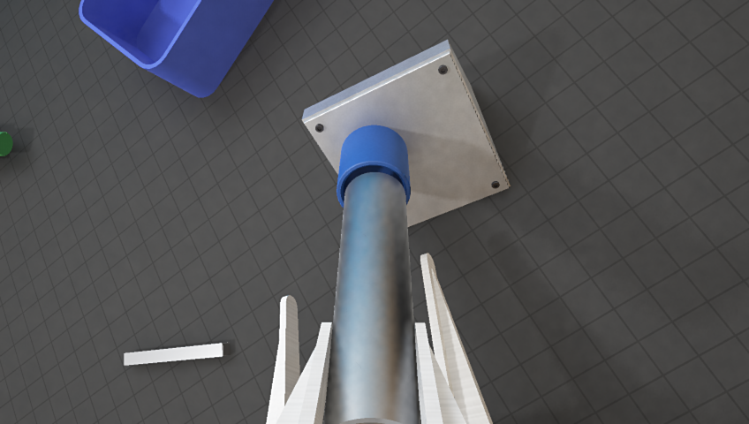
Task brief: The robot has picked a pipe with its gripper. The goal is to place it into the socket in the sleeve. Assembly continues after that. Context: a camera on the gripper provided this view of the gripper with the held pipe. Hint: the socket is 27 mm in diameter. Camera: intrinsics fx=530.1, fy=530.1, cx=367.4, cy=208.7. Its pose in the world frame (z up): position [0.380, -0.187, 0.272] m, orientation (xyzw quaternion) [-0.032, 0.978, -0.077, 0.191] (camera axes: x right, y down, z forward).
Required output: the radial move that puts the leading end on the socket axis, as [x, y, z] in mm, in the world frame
[0.4, -0.7, 1.0]
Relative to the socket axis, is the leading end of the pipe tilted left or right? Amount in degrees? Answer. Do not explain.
0°
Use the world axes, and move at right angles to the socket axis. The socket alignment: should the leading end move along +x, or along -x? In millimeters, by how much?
0.4 mm +x
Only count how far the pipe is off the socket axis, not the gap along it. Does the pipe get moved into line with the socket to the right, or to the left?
left
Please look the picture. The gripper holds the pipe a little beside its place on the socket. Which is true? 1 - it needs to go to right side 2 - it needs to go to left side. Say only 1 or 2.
2
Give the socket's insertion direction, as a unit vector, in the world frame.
[0.30, -0.70, -0.64]
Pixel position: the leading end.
[375, 197]
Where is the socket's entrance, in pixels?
[373, 192]
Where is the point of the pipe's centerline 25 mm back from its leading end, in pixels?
[374, 234]
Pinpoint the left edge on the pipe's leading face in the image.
[344, 197]
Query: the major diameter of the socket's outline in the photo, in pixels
61
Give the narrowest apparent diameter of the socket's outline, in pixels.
50
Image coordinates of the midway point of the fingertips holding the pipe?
[373, 330]
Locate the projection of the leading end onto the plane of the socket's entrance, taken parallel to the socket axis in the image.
[375, 194]
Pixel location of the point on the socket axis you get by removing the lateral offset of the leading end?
[373, 195]
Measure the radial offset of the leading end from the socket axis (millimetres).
1.3
